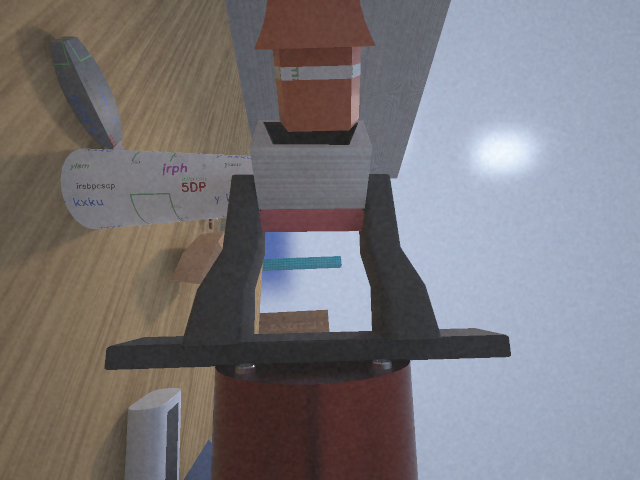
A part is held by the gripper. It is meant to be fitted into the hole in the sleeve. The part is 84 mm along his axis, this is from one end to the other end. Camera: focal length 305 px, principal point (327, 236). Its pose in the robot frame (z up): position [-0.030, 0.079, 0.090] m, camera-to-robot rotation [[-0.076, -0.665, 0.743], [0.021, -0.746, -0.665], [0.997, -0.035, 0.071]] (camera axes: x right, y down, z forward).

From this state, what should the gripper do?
Swing the part's rear end 2° right and 10° towards the camera, pivoting on its leading end. Roll it 2° counterclockwise, as seen from its rear end. Move the part 0.22 cm left. Then push it straight in.
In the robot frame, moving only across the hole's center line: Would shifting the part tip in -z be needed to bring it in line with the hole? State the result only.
yes
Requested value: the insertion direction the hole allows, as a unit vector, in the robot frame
[0.00, -1.00, 0.00]
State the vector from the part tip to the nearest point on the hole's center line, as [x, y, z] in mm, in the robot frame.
[-0.3, 0.0, -2.2]
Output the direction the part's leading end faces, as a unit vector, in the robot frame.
[-0.18, -0.98, 0.03]
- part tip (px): (318, 126)
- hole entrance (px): (311, 132)
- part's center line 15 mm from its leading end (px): (316, 65)
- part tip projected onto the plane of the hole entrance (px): (318, 132)
